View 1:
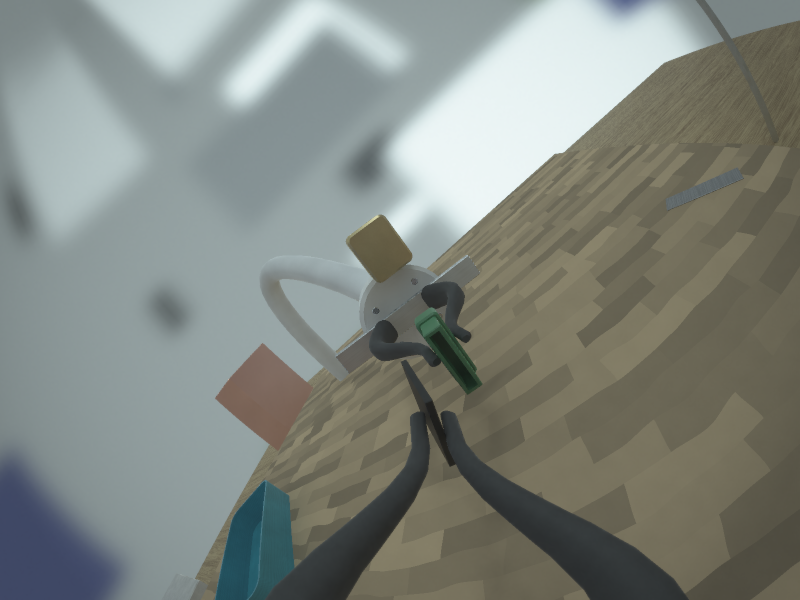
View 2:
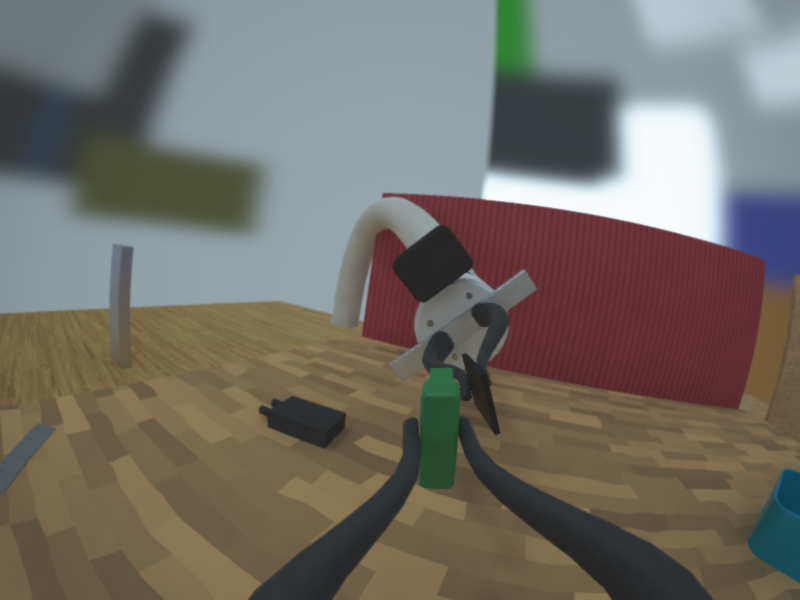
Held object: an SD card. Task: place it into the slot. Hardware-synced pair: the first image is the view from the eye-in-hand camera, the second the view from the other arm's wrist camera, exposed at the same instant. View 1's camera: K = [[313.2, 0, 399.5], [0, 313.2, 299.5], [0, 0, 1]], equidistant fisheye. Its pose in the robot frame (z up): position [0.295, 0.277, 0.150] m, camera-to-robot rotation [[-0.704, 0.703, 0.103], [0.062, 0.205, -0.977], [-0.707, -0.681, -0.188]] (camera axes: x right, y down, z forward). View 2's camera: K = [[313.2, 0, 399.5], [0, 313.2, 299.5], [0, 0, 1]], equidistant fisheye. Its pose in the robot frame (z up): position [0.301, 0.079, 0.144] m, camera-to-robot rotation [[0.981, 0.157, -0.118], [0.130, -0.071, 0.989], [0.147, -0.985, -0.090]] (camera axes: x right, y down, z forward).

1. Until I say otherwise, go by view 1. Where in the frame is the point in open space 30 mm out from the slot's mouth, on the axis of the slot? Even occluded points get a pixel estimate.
(476, 402)

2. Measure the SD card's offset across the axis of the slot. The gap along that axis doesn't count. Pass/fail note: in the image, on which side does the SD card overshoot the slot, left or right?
Left

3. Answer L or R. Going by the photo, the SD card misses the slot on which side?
L

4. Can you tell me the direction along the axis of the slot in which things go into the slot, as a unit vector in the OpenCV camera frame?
[-0.03, -0.17, 0.98]

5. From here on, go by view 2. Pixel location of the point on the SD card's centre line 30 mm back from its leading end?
(471, 380)

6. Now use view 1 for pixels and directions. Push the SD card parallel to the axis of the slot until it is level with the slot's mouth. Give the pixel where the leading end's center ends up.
(414, 388)

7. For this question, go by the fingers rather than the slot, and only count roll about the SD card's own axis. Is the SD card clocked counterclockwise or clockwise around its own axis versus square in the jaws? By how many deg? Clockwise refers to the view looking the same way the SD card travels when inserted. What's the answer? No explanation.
counterclockwise, 20°

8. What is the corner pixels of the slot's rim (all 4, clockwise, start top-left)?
(429, 337), (439, 330), (478, 384), (468, 390)

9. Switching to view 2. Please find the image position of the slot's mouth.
(440, 407)

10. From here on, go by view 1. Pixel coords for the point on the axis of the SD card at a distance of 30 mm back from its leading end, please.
(439, 432)

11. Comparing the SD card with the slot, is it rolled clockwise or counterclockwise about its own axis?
clockwise

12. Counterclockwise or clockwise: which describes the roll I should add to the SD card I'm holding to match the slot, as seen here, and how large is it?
Counterclockwise, 16°.

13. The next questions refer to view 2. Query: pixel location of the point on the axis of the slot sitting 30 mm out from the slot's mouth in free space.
(441, 376)

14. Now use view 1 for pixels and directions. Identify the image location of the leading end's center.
(414, 389)

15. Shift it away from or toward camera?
Toward

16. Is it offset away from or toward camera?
Away

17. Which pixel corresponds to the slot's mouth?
(454, 362)

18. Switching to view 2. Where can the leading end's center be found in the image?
(491, 405)

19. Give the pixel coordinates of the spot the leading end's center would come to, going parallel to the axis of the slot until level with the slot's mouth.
(491, 406)
